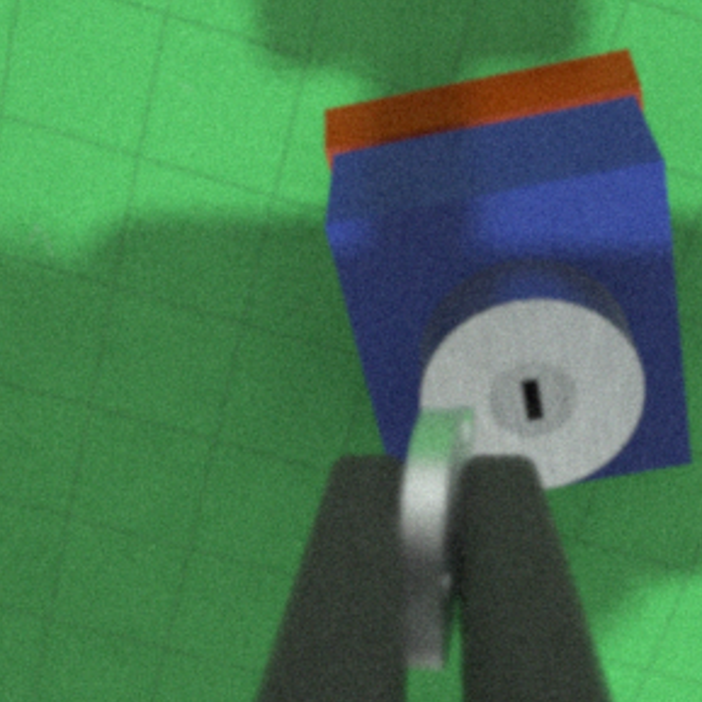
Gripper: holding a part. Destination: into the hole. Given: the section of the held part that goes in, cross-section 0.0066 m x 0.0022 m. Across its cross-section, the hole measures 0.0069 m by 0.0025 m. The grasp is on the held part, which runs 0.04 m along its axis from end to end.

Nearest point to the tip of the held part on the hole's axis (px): (560, 570)
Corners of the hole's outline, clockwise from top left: (519, 380), (537, 377), (544, 418), (527, 421)
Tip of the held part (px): (465, 416)
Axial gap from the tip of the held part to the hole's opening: 37.5 mm
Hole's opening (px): (532, 399)
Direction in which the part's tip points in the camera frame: [0.11, -0.39, 0.91]
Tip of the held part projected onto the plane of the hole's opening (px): (453, 261)
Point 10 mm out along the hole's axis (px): (538, 439)
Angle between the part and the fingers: 9°
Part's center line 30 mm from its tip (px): (434, 540)

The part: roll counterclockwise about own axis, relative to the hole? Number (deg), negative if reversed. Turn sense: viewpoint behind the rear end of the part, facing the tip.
-11

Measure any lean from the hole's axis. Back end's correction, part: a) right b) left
a

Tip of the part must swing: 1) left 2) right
1

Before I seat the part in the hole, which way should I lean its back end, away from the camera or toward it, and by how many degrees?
Away from the camera, by 13 degrees.

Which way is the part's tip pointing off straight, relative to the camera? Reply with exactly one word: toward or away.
away

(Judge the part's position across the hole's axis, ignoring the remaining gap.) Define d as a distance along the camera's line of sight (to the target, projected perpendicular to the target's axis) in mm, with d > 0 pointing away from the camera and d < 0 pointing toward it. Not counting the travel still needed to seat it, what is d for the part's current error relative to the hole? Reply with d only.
-22.8

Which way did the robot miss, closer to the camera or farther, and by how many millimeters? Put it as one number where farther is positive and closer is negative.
-22.8 mm
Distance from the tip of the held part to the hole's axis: 24.2 mm
